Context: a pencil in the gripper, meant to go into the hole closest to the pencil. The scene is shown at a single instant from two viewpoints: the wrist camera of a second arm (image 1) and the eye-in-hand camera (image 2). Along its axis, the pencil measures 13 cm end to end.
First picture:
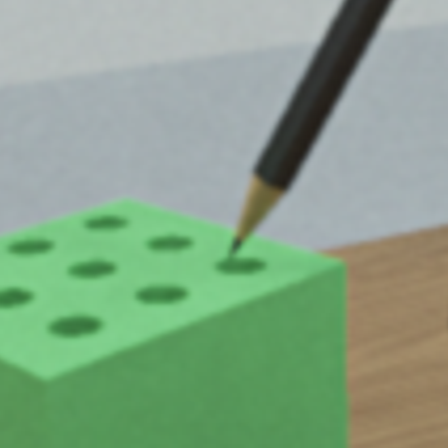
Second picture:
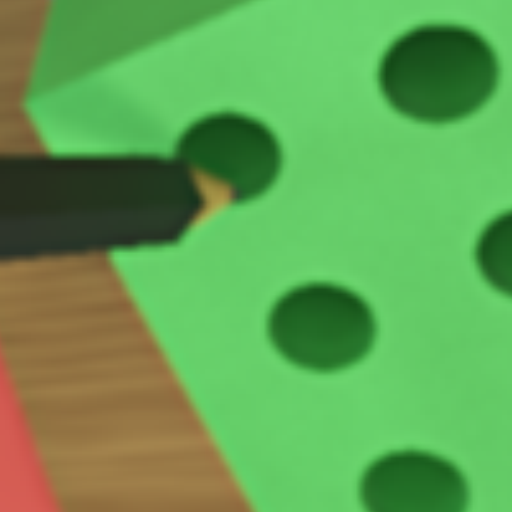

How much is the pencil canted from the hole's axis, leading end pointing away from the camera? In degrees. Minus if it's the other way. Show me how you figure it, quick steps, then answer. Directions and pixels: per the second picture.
Leading end at [235, 194]
50 mm back along its center line: [27, 205]
If it were straight, that would be at [247, 398]
The difference has a component of 165.3 px towards the camera
At about 10.05 px/mm, that's 165.3 / 10.05 = 16.4 mm
Its back end leans asin(16.4 / 50) = 19° that way, so its leading end points away from the camera
Final answer: 19

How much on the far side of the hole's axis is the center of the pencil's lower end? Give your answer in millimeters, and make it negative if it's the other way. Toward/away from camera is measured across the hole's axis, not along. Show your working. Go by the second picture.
The second picture: leading end at [235, 194], hole at [227, 158]
The first picture: leading end at [230, 255], hole at [240, 265]
Let g be the gap along the axis, d the offset away from the second picture's camera, and s the offset to the right in the second picture
s ≈ 0.6 mm
In the second picture it looks 4.1 mm out along the axis: 0.35 g + 0.94 d = 4.1
In the first picture it looks 2.3 mm out along the axis: 0.94 g + 0.32 d - 0.12 s = 2.3
Solving: g = 1.2 mm, d = 3.9 mm
Final answer: 3.9

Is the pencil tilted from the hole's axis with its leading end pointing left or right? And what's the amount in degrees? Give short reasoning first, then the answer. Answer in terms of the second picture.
Leading end at [235, 194]
50 mm back along its center line: [27, 205]
If it were straight, that would be at [247, 398]
The difference has a component of 209.3 px left
At about 11.75 px/mm, that's 209.3 / 11.75 = 17.8 mm
Its back end leans asin(17.8 / 50) = 21° that way, so its leading end points right
Final answer: Right, 21°

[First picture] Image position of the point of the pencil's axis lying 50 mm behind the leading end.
[333, 65]

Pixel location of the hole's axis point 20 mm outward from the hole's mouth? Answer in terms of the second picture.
[230, 225]

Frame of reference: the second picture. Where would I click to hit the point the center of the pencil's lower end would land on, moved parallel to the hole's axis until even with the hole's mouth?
[234, 190]

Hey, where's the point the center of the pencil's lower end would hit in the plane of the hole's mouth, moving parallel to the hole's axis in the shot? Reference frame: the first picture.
[230, 260]
